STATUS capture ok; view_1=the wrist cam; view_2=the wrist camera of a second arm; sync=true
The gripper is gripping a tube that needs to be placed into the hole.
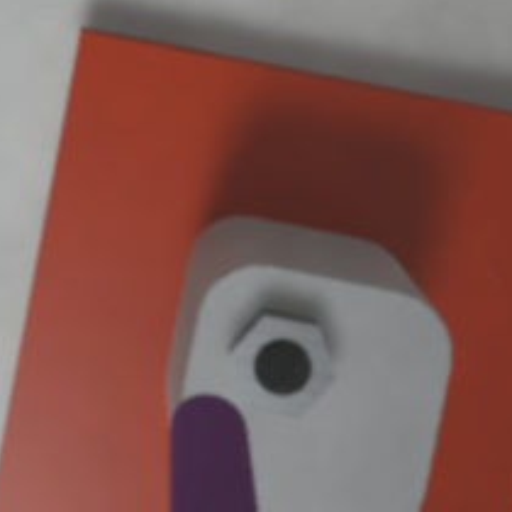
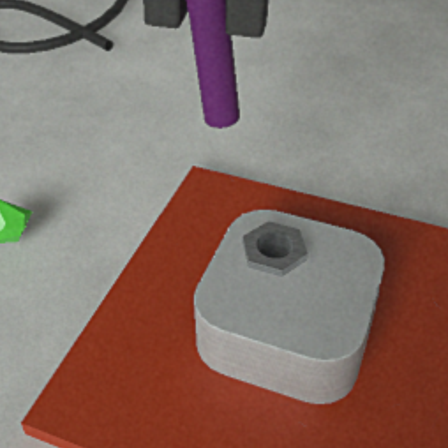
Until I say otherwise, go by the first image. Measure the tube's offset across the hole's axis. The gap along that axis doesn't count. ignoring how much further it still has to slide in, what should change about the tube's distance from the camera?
make it farther

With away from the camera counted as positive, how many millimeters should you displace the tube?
19.3 mm

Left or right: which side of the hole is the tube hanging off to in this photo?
left

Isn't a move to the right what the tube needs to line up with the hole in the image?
Yes

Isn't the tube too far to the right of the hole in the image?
No

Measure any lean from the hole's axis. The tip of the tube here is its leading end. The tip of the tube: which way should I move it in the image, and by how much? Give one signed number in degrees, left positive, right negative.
5°

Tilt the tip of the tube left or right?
Left
